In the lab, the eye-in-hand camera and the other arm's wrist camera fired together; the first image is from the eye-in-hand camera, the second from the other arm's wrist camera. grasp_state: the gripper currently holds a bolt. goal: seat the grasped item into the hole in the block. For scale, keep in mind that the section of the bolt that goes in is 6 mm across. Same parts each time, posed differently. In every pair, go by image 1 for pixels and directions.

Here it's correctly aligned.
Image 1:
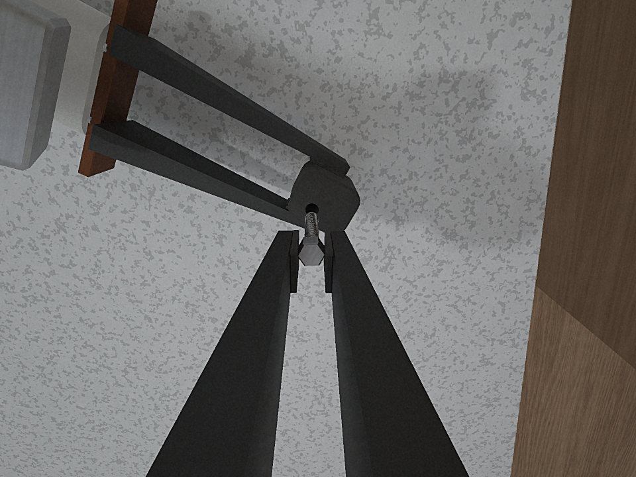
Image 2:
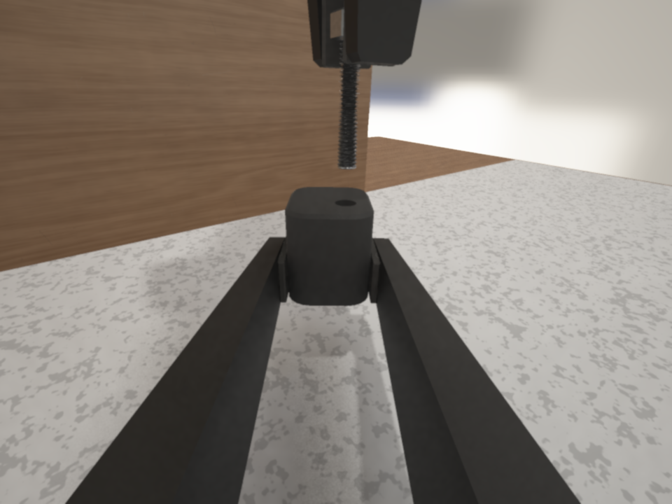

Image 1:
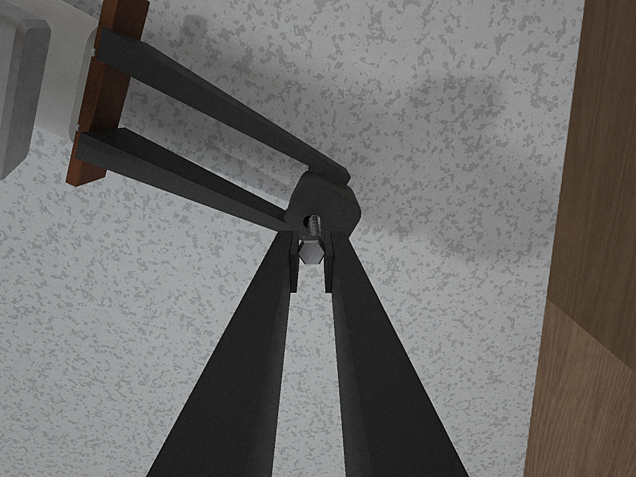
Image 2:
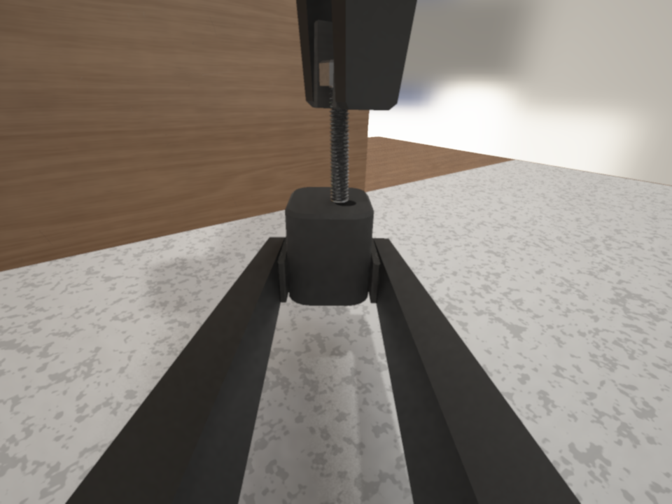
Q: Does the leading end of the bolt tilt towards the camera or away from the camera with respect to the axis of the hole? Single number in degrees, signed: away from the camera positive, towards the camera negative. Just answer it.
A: 2
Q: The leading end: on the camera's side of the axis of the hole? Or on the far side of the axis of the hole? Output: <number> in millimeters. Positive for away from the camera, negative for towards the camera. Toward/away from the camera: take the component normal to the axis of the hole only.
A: -1.0
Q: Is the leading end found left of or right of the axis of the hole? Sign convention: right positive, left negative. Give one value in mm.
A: 2.4
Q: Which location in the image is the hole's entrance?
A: (310, 222)
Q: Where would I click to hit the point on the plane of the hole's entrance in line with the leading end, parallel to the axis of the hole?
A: (315, 220)
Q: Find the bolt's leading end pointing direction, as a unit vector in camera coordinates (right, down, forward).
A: [0.03, -0.34, 0.94]

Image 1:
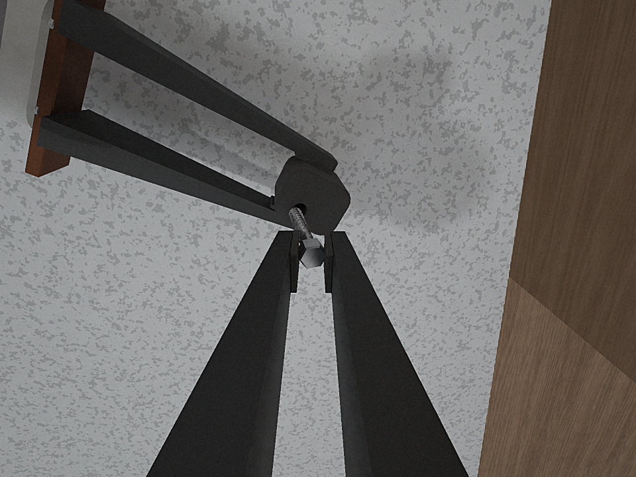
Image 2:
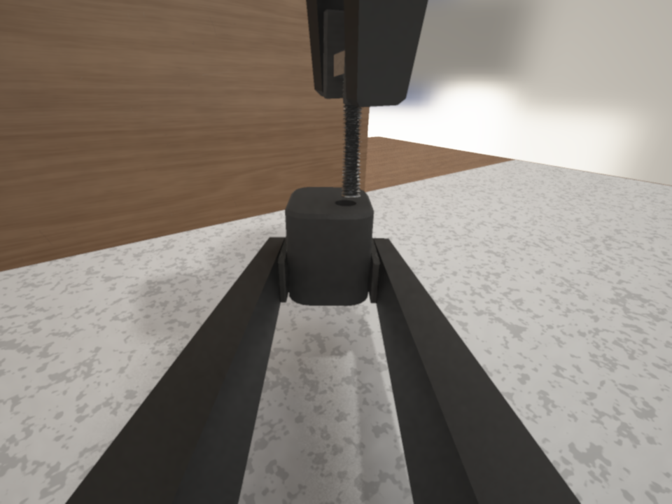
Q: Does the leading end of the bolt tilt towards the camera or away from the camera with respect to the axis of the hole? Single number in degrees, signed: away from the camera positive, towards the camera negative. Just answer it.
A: -4
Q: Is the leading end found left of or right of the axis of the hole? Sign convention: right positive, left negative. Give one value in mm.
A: -2.5
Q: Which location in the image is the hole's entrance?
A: (300, 210)
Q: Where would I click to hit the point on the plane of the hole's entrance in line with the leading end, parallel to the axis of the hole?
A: (294, 210)
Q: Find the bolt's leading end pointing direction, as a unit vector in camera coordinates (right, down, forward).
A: [-0.23, -0.48, 0.85]
